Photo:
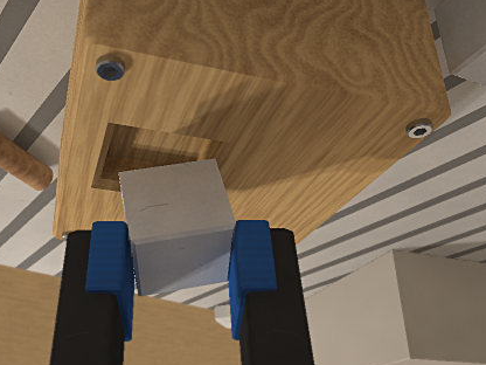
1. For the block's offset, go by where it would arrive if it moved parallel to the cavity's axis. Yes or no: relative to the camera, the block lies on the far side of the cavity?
Yes
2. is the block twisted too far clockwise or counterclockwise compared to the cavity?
counterclockwise
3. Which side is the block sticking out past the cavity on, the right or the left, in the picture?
right
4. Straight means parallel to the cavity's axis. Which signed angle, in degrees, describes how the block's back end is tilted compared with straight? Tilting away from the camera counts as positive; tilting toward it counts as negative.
-13°
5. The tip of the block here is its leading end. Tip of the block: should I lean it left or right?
Right.
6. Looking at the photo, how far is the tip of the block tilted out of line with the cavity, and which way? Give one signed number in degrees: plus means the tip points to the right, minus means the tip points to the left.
-10°
